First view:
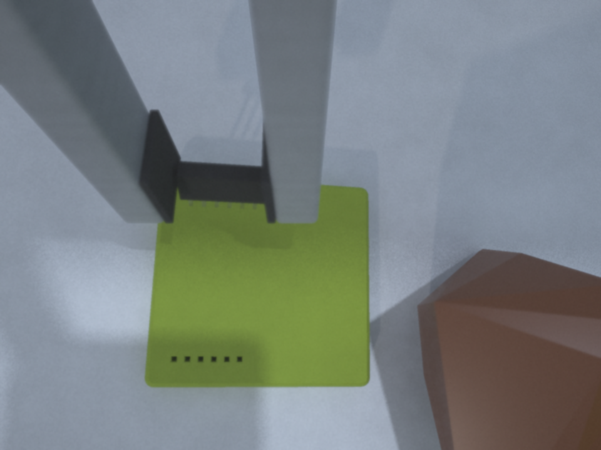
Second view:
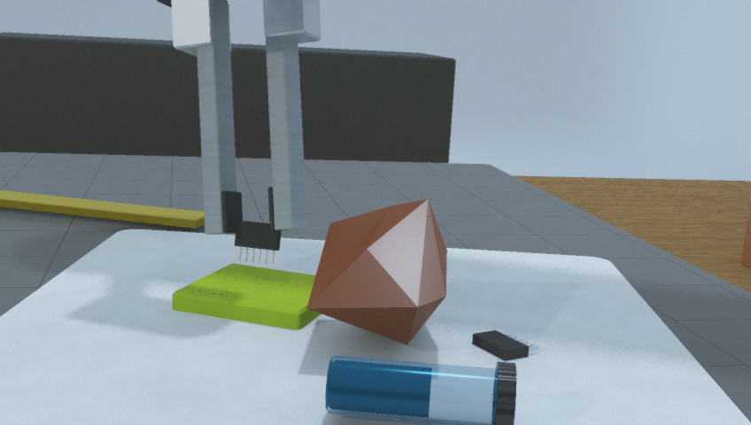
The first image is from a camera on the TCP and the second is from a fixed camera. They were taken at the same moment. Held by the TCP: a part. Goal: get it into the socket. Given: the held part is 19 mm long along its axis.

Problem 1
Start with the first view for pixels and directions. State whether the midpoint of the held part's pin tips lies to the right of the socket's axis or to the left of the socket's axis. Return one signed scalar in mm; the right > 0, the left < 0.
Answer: 2.9
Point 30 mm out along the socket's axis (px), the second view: (212, 227)
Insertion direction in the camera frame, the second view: [-0.06, 0.98, 0.20]
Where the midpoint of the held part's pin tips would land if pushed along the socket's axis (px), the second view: (255, 271)
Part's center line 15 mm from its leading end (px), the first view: (223, 180)
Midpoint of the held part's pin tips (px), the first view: (223, 206)
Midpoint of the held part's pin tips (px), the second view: (255, 262)
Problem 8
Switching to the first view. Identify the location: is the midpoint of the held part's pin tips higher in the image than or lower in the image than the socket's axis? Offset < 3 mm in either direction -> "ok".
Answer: Higher
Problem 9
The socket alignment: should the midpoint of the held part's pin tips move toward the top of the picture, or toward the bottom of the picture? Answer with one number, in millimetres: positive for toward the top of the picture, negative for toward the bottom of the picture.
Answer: -41.7
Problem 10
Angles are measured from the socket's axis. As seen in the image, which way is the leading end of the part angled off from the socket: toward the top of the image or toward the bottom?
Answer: bottom
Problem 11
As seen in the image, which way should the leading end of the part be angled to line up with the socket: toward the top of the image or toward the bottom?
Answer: top
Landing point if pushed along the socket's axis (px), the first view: (223, 209)
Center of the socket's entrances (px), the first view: (207, 359)
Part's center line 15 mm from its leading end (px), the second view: (258, 231)
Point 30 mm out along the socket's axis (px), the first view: (204, 372)
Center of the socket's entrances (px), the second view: (210, 292)
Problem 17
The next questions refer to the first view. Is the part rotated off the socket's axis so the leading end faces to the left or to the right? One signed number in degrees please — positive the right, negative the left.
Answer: 1
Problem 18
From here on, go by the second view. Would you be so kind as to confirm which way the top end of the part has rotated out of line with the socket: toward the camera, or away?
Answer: Away
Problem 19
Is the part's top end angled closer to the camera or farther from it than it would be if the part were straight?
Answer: It's angled farther from the camera.
